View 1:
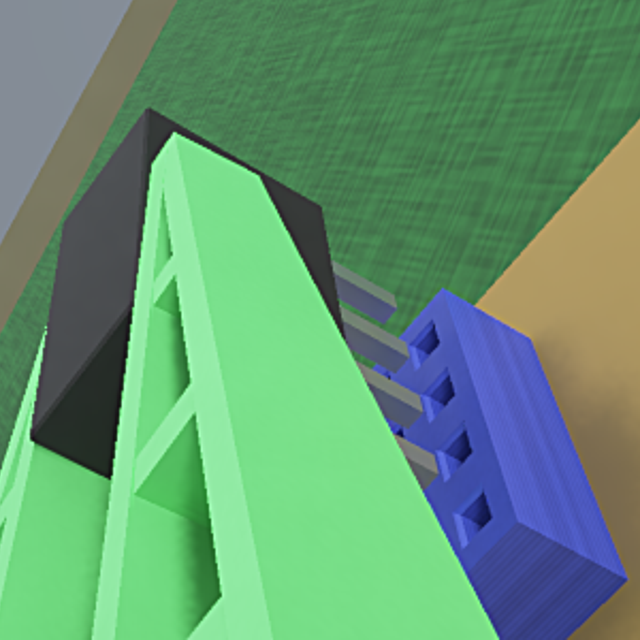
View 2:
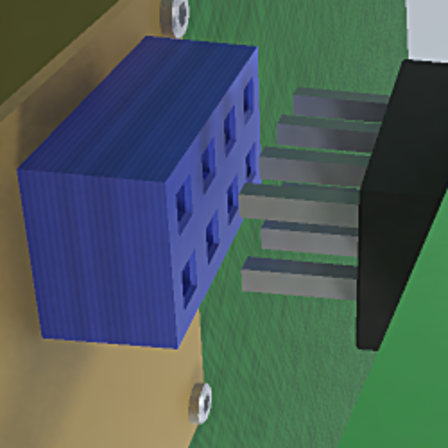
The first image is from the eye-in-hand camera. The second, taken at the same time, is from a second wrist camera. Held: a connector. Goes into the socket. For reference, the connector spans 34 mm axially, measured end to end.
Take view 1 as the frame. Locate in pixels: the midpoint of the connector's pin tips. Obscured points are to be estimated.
(382, 411)
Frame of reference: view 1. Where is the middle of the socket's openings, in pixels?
(421, 449)
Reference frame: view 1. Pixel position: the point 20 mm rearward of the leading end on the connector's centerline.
(215, 321)
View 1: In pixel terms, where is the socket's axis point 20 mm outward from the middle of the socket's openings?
(254, 359)
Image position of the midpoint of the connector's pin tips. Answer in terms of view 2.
(271, 180)
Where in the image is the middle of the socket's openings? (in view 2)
(221, 183)
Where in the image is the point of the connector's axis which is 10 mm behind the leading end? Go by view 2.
(368, 189)
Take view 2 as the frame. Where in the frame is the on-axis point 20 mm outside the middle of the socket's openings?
(418, 201)
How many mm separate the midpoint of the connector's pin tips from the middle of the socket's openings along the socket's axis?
5 mm
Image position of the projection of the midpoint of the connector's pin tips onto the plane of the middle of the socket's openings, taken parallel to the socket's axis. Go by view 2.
(227, 176)
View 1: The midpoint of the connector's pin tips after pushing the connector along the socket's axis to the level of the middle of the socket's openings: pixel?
(419, 431)
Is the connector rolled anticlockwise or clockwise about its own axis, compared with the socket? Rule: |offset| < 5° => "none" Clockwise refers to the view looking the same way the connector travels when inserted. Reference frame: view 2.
none
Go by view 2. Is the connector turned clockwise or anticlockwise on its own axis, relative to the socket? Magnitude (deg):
0°
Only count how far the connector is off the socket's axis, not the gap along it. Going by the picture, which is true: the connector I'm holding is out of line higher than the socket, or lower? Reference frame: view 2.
higher
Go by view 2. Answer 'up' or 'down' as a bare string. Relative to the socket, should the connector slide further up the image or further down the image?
down
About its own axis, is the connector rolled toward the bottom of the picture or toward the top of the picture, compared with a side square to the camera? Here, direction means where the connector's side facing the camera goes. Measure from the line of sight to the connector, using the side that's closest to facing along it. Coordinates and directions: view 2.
down
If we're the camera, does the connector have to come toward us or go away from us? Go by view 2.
toward us
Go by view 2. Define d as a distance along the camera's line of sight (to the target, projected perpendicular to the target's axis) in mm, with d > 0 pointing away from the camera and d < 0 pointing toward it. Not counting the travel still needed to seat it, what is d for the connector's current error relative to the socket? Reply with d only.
2
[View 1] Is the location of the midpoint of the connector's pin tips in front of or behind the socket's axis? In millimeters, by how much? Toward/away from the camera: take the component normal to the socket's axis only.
2 mm behind
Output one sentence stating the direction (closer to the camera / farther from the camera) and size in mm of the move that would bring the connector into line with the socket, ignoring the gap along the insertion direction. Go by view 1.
Move it 2 mm closer to the camera.
